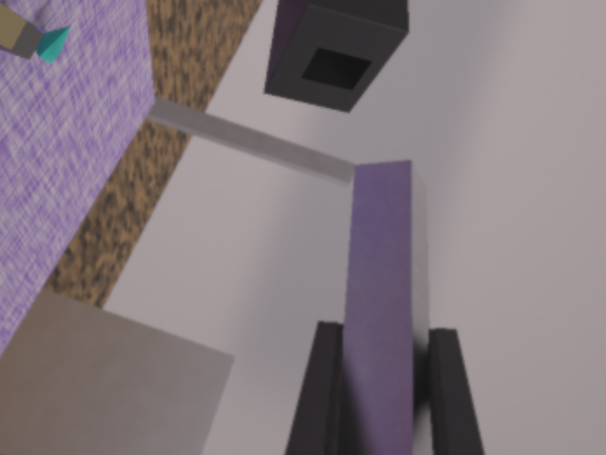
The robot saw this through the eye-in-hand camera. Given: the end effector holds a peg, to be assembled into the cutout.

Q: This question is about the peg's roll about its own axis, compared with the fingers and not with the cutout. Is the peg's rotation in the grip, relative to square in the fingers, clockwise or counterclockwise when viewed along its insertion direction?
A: Counterclockwise

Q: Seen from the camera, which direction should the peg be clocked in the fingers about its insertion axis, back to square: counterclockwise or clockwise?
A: clockwise

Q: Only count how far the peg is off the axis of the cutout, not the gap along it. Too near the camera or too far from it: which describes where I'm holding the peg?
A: Too far from it.

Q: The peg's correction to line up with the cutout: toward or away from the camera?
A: Toward

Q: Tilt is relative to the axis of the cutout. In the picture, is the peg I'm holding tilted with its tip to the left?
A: No

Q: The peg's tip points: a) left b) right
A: b

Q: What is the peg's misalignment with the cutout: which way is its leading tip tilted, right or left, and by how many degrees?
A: Right, 2 degrees

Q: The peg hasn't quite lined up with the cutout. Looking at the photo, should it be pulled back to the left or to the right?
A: It should be pulled back to the left.

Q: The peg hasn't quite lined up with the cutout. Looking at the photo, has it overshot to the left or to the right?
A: It has overshot to the right.

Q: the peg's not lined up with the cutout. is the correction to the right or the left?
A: to the left
